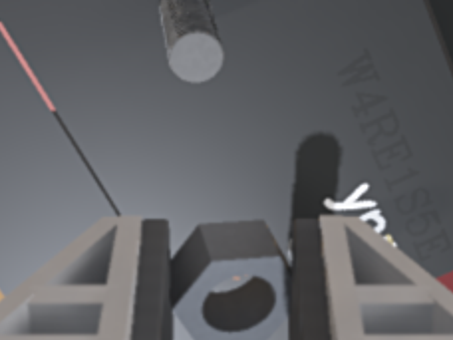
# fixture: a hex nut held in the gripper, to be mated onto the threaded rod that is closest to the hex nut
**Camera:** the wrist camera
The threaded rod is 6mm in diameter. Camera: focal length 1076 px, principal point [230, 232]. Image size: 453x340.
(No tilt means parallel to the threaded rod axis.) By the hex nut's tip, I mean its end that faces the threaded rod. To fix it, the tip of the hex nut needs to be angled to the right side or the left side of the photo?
It needs to be angled to the right side.
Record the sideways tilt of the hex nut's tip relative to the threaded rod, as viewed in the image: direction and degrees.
Left, 6°
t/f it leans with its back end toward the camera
false
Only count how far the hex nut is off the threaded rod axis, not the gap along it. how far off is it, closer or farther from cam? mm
farther, 6.3 mm
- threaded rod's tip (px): [196, 57]
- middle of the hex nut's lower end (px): [224, 264]
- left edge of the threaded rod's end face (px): [169, 63]
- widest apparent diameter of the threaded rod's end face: 55 px
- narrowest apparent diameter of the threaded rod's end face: 51 px
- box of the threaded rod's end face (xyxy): [169, 31, 223, 82]
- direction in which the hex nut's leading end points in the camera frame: [-0.24, -0.62, 0.75]
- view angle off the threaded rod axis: 23°
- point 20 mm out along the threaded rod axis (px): [216, 142]
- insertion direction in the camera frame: [-0.11, -0.52, 0.85]
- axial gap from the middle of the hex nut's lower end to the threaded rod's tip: 29.9 mm
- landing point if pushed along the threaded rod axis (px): [194, 114]
